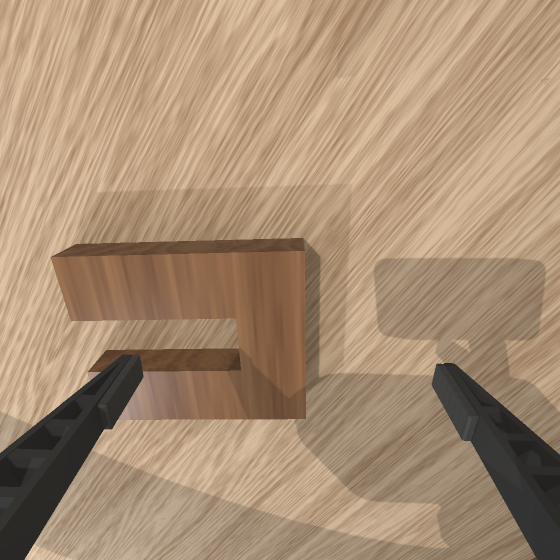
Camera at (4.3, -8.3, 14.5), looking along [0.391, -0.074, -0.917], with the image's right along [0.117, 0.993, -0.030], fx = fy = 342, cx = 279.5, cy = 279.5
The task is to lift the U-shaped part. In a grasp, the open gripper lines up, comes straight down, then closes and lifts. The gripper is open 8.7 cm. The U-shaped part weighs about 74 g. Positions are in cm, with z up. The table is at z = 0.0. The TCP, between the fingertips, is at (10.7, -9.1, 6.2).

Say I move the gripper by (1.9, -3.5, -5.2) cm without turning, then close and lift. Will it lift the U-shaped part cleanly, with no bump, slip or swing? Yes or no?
Yes

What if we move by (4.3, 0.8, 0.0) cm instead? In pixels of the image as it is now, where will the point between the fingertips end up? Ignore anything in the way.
(322, 469)

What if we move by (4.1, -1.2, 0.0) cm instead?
(264, 468)

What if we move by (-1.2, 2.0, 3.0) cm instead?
(377, 410)

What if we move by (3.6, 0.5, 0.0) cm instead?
(311, 454)
